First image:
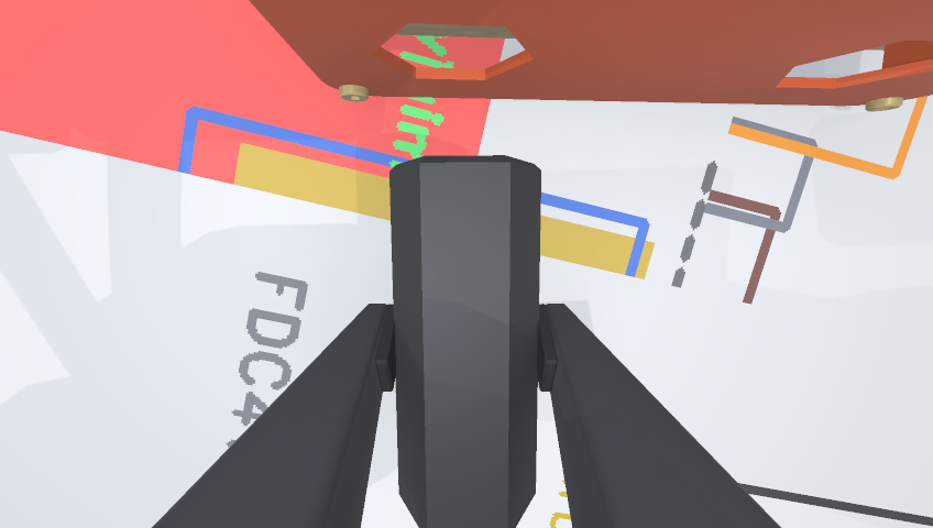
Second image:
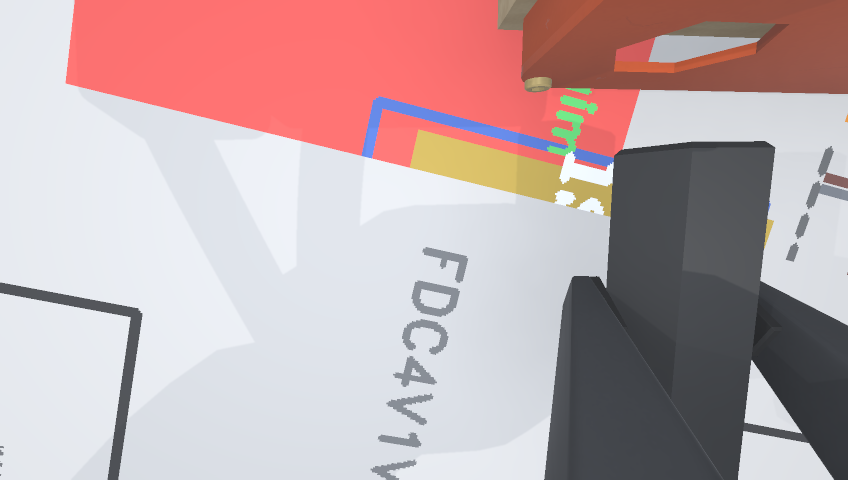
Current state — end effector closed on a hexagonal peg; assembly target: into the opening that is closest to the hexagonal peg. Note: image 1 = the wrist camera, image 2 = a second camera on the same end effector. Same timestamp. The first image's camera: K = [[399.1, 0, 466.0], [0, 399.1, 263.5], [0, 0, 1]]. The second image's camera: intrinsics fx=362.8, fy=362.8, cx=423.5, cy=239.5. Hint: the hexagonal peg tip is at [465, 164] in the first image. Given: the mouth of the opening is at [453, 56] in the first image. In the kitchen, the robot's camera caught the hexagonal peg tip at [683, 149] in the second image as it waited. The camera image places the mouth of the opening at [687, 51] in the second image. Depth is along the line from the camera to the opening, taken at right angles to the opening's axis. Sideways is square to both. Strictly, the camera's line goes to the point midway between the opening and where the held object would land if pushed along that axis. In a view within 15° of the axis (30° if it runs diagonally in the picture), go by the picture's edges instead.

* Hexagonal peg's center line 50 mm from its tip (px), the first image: [466, 421]
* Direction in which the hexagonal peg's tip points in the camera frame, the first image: [-0.01, -0.99, -0.13]
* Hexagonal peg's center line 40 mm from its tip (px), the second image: [668, 339]
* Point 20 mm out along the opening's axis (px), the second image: [677, 158]
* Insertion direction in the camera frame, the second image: [0.00, -0.99, -0.14]
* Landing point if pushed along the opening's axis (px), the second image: [692, 54]
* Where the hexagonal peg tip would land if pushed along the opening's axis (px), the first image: [465, 59]
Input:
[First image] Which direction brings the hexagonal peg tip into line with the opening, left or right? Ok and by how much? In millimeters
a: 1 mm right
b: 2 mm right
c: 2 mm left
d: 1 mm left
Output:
c
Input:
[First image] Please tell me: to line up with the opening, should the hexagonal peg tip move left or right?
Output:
Left
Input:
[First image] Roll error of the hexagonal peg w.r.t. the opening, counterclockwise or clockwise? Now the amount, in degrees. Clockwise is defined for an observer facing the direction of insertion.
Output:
Counterclockwise, 4°
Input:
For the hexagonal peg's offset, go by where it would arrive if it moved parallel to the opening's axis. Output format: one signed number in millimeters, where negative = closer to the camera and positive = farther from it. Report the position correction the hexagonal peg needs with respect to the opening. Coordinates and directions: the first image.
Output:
-1
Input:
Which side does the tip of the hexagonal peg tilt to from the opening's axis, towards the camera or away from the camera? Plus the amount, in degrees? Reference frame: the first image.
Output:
Away, 1°
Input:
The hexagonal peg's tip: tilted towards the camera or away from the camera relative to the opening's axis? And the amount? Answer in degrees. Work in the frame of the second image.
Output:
0°
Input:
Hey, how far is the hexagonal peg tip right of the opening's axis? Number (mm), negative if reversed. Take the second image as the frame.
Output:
1
